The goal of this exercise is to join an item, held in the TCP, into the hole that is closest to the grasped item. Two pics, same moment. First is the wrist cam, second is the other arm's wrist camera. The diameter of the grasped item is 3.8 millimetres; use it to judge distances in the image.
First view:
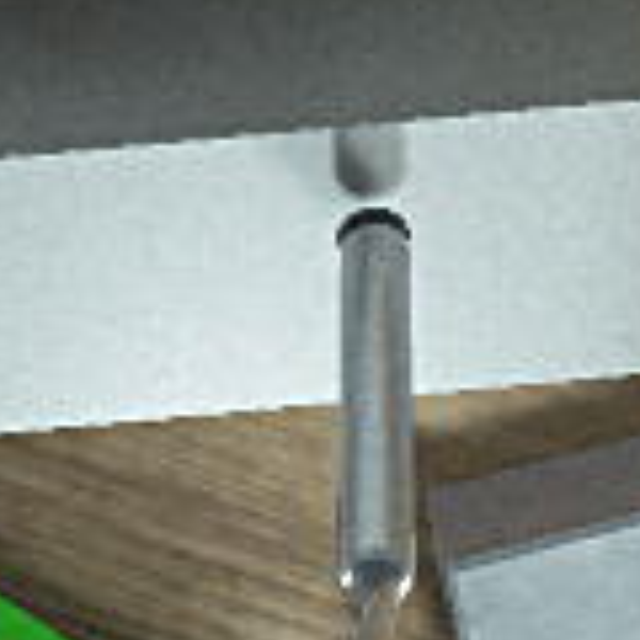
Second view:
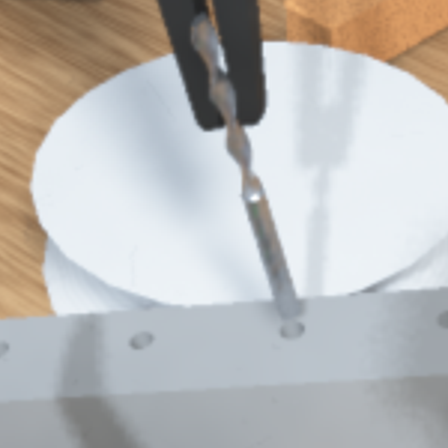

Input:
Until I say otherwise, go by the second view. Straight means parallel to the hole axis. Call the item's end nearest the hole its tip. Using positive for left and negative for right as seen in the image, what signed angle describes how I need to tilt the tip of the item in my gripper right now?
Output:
4°

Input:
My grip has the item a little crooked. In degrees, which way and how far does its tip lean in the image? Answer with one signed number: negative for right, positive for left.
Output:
-4°

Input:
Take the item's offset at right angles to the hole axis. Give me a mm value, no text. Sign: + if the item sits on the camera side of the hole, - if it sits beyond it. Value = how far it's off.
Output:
-1.3

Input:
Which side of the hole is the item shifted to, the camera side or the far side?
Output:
The far side, 1.3 mm.

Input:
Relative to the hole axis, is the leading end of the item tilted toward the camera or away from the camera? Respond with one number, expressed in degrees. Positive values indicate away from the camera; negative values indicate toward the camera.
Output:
-1
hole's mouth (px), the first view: (373, 236)
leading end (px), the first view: (375, 247)
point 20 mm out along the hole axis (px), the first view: (399, 490)
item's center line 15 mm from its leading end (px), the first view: (375, 437)
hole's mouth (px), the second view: (292, 330)
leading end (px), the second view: (290, 312)
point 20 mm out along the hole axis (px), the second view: (270, 234)
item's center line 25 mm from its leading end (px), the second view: (252, 191)
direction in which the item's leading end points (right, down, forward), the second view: [0.25, 0.83, 0.50]
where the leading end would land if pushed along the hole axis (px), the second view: (293, 324)
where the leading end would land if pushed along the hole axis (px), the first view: (372, 217)
